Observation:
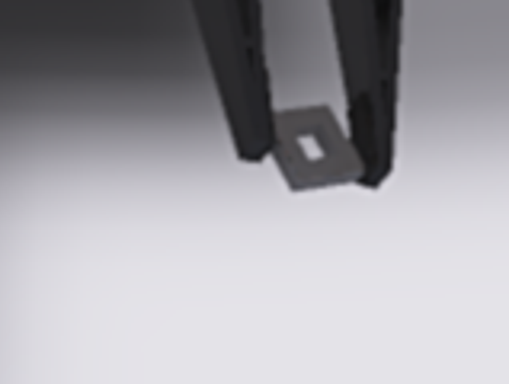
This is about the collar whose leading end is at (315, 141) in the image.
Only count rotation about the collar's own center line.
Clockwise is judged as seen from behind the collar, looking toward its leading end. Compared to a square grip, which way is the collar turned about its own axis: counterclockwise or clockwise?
Clockwise
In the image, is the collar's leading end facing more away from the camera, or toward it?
Toward
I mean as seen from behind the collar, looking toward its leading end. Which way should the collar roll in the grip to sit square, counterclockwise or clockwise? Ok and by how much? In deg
22.8 degrees counterclockwise
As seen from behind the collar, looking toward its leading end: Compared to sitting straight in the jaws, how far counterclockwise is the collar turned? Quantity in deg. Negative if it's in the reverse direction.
-22.8
